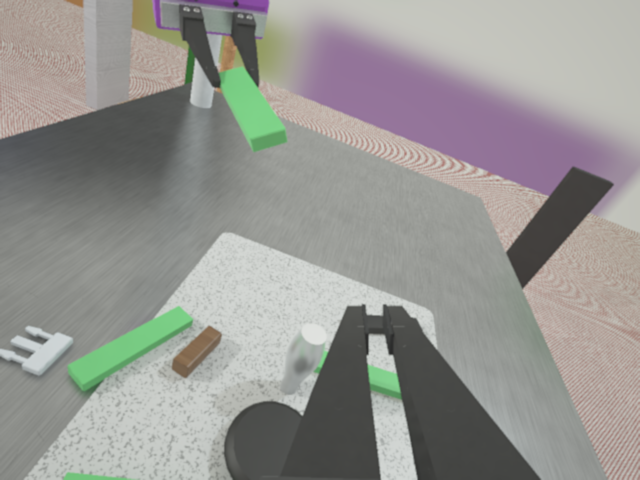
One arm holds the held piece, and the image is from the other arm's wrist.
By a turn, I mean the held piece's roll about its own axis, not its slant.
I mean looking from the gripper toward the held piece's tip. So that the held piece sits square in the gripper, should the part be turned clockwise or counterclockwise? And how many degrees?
counterclockwise, 17.1°

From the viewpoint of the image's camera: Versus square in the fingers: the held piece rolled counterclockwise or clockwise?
counterclockwise

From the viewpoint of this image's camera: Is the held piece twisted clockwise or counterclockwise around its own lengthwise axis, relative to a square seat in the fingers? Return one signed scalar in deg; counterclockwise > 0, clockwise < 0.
17.1
